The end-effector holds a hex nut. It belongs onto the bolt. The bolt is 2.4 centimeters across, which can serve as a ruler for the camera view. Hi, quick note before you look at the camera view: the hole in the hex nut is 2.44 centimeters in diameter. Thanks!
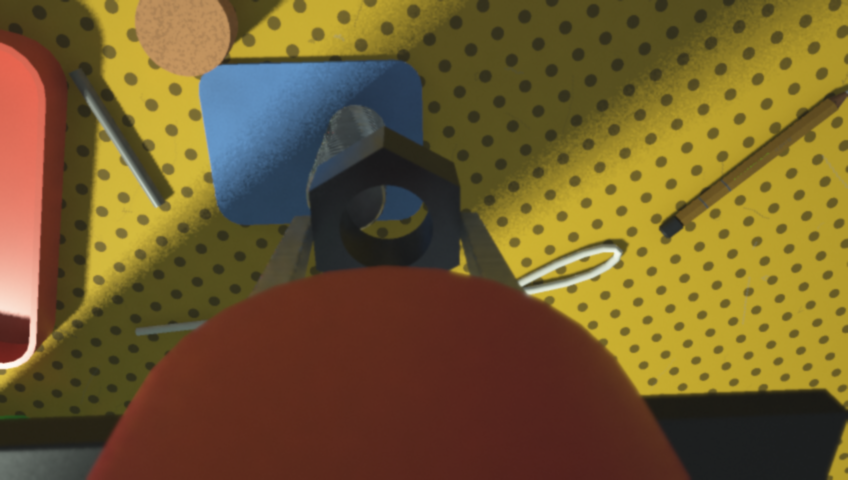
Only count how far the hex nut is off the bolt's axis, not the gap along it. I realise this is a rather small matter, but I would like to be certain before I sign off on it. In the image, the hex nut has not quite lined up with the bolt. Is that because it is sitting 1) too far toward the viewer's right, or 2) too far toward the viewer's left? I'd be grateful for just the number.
1
